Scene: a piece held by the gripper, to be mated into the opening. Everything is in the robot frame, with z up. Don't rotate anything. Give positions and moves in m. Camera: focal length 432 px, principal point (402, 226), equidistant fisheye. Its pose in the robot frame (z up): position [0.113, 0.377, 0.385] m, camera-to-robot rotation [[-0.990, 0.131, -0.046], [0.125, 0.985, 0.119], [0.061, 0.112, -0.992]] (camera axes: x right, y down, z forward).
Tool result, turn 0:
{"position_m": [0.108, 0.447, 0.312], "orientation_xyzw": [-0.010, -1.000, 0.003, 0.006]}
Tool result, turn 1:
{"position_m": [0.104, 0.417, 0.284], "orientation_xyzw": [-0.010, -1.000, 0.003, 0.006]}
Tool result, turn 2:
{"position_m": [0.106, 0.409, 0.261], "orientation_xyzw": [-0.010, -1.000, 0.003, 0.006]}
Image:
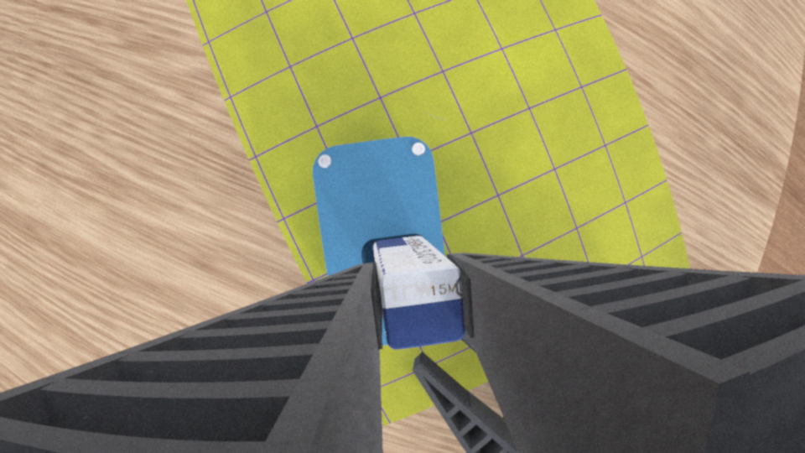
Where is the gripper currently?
[0.106, 0.409, 0.261]
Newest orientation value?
[-0.010, -1.000, 0.003, 0.006]
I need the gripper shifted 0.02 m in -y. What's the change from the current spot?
[0.000, -0.020, 0.000]
